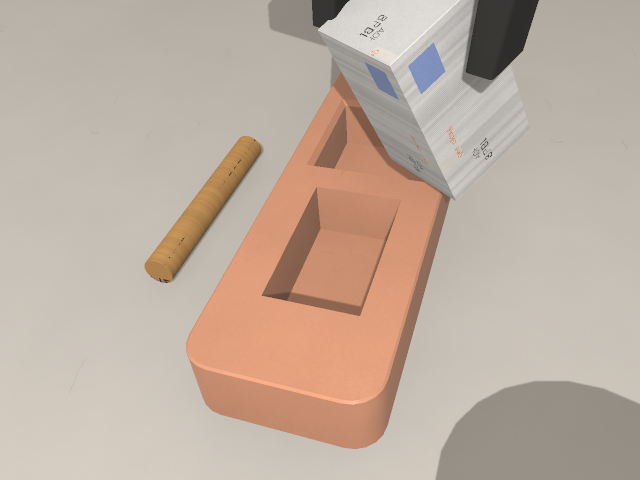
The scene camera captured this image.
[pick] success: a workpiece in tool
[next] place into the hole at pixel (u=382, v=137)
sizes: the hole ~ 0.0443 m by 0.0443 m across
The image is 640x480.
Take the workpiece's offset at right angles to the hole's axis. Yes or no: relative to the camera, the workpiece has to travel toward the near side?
No
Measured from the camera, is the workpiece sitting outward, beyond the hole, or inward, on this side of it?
Inward
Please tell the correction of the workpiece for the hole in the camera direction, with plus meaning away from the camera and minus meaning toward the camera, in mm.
+19.4 mm
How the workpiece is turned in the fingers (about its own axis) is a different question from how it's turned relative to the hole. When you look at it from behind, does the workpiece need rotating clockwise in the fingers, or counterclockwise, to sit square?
counterclockwise
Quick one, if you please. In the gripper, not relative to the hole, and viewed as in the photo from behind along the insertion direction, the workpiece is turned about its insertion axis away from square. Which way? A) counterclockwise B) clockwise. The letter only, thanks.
B
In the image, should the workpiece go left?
Yes
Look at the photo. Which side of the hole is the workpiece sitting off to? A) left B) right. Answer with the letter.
B
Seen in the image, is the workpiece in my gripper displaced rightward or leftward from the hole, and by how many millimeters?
Rightward, 28.5 mm
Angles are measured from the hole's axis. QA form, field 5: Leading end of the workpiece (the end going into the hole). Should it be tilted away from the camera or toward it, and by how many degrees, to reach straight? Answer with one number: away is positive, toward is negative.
-12°
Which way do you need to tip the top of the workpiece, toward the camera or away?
away
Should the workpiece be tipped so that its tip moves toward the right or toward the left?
Its tip should move toward the left.
